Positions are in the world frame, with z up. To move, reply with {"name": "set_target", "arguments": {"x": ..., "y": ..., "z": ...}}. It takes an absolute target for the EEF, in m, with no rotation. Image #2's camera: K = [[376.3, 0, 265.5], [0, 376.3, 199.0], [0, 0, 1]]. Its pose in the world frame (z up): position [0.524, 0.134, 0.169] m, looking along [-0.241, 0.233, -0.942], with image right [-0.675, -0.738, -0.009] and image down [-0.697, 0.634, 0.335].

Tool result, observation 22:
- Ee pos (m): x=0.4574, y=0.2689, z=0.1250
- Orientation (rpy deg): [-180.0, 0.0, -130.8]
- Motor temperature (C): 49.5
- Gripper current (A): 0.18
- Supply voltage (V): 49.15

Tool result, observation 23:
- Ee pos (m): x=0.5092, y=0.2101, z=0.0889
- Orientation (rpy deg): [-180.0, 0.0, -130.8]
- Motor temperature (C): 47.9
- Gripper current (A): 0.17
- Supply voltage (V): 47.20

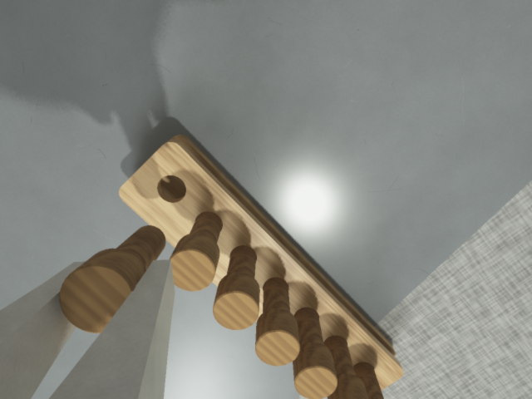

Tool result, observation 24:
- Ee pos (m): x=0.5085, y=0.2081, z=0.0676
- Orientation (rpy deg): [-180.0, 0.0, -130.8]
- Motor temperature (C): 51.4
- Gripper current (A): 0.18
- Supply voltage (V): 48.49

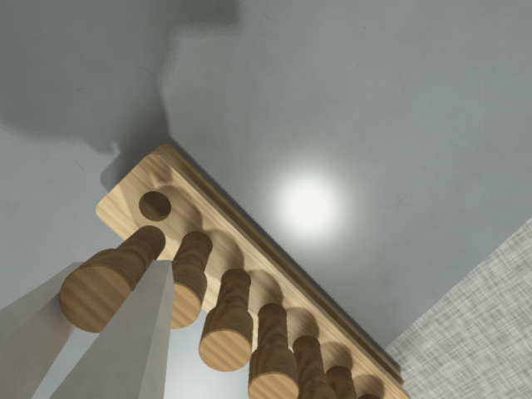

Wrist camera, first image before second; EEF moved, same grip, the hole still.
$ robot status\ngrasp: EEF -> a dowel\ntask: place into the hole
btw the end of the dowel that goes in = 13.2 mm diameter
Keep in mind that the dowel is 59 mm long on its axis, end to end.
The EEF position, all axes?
x=0.5085, y=0.2081, z=0.0676
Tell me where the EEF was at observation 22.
x=0.4574, y=0.2689, z=0.1250
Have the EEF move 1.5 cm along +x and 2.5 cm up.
{"name": "set_target", "arguments": {"x": 0.5235, "y": 0.2081, "z": 0.0926}}
